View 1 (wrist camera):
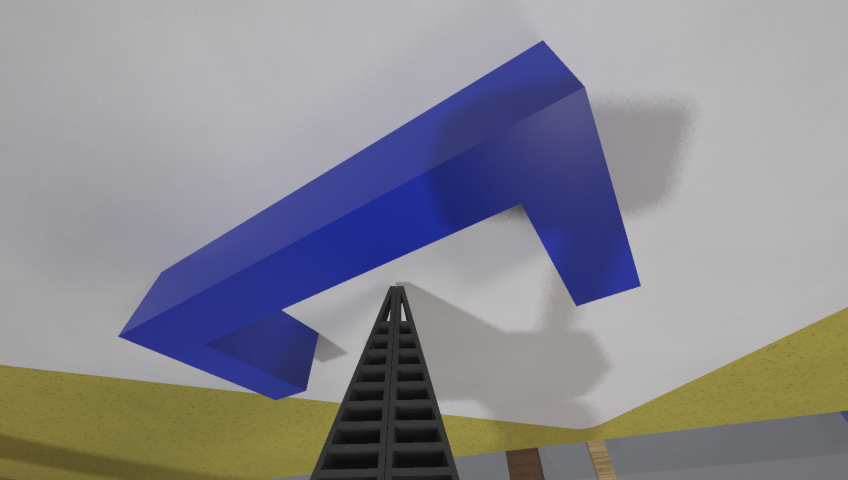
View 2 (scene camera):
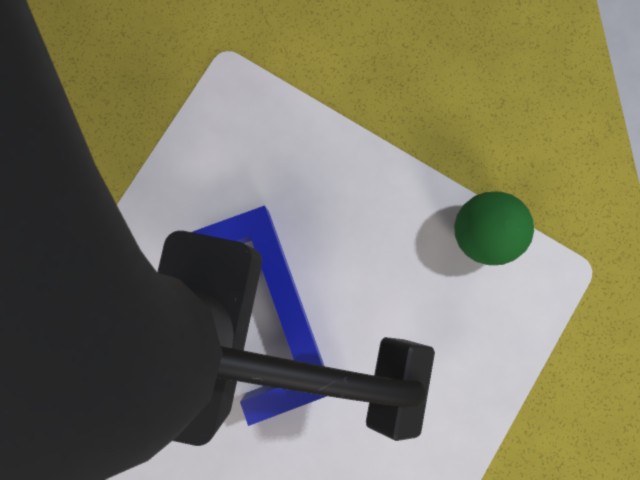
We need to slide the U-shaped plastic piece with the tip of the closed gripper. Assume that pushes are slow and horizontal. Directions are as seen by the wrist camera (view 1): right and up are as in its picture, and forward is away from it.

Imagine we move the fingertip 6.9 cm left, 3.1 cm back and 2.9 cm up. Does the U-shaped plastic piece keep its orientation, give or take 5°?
No.
